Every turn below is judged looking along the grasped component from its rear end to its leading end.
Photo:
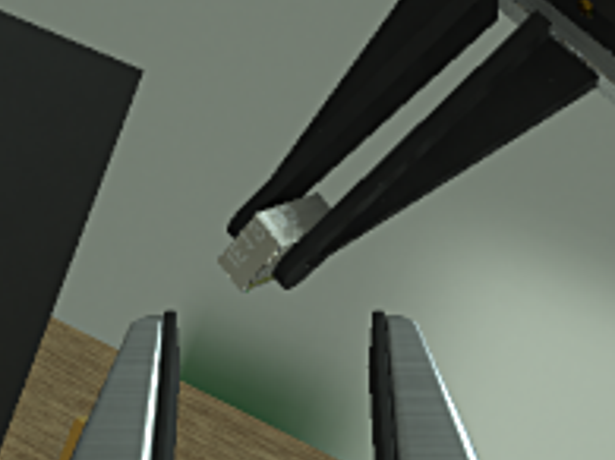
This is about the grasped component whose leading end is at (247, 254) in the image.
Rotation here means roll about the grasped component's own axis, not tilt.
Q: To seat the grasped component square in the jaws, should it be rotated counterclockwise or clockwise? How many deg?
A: clockwise, 9°
